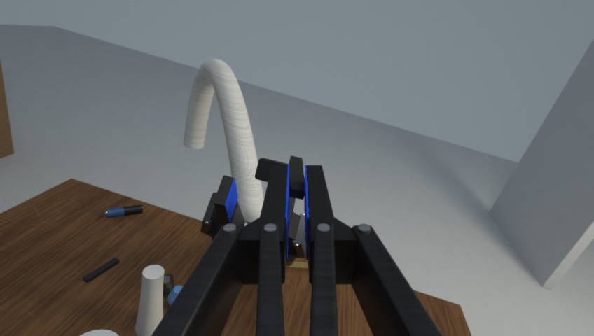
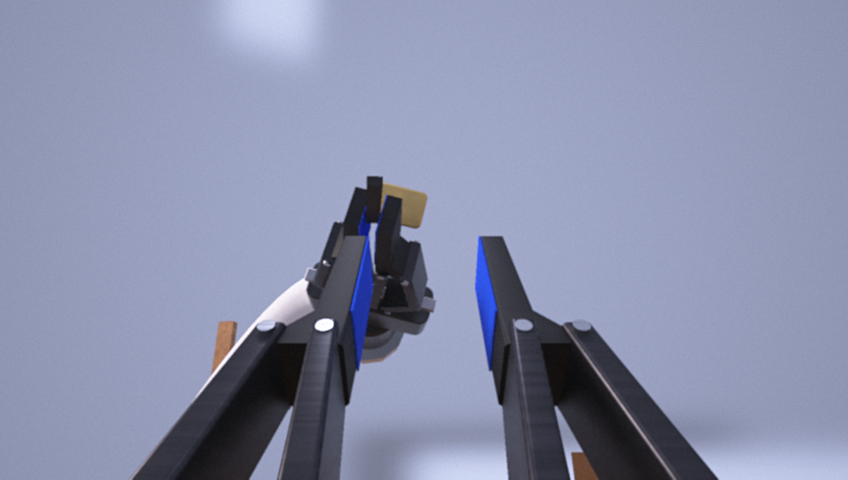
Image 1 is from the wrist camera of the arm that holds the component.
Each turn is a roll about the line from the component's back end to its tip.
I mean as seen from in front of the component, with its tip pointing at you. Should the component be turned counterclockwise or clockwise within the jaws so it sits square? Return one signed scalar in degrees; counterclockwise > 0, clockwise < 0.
-14
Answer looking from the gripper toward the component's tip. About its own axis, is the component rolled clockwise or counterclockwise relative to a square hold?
Clockwise
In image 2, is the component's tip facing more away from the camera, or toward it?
Toward
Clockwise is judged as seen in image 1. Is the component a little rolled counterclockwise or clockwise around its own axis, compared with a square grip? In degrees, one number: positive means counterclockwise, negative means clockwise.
-14
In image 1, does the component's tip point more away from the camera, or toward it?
Away
